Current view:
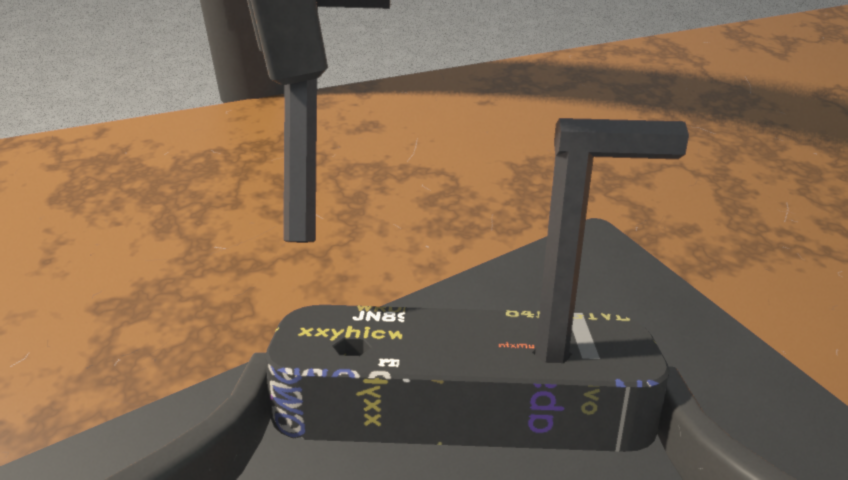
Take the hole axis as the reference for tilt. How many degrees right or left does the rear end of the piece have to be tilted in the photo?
3° left.
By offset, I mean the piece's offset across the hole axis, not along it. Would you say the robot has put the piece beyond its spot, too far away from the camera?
Yes
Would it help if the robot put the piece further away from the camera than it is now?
No
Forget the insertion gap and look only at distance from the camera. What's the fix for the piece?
Move it toward the camera.
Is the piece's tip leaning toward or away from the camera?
It's leaning toward the camera.
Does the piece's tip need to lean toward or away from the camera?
It needs to lean away from the camera.
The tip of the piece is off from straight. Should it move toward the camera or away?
away
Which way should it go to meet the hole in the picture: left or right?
Right
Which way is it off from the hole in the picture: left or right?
Left
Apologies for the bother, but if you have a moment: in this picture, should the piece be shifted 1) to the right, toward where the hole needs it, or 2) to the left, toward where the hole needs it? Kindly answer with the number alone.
1
